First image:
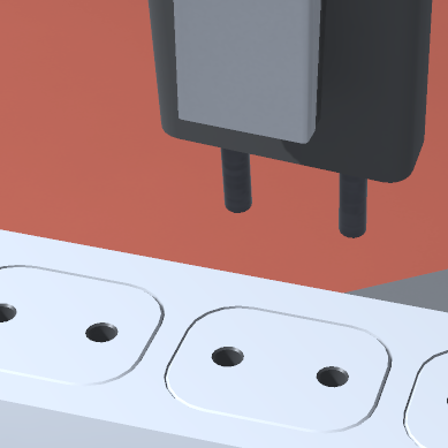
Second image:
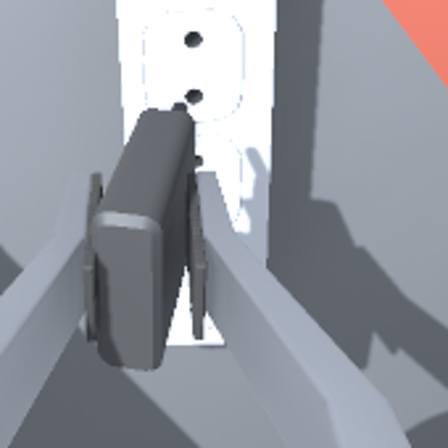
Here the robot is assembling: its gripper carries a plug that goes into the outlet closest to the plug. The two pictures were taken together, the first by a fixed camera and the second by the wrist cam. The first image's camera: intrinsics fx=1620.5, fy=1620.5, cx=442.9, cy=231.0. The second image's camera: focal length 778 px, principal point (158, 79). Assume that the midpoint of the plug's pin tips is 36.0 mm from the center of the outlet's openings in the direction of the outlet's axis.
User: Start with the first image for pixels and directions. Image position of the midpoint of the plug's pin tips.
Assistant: (295, 217)
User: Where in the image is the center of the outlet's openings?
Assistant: (279, 366)
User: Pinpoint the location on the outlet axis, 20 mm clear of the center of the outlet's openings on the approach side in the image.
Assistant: (282, 274)
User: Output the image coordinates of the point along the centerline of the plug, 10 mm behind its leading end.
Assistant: (294, 173)
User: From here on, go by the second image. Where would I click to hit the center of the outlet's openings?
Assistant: (193, 68)
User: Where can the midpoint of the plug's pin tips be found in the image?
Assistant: (180, 139)
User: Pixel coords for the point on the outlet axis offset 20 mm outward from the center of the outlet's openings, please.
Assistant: (198, 99)
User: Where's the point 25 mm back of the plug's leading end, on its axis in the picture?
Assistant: (162, 194)
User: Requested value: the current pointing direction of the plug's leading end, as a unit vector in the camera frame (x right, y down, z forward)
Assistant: [0.20, -0.44, 0.87]
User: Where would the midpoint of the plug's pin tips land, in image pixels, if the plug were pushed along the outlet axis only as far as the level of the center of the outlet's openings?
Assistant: (174, 79)
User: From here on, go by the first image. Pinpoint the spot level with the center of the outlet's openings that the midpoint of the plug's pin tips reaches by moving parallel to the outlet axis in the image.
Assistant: (289, 390)
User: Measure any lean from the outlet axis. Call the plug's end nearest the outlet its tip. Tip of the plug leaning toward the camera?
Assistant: No
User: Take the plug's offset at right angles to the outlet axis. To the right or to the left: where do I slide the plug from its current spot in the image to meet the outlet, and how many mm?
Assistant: To the left, 1.7 mm
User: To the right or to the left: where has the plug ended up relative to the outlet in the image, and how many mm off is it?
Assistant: To the right, 1.7 mm
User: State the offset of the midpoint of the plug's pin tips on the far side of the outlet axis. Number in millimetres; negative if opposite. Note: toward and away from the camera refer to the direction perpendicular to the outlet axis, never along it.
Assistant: -6.4
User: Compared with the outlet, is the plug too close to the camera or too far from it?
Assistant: Too close
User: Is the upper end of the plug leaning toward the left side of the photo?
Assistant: Yes
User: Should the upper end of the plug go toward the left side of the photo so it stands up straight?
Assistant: No
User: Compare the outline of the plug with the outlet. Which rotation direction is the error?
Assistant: Clockwise
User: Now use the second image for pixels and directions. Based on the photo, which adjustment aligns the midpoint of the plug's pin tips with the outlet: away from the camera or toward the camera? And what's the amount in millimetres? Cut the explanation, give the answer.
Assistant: 2.7 mm toward
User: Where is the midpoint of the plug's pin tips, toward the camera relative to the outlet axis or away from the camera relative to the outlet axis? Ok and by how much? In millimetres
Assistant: 2.7 mm away
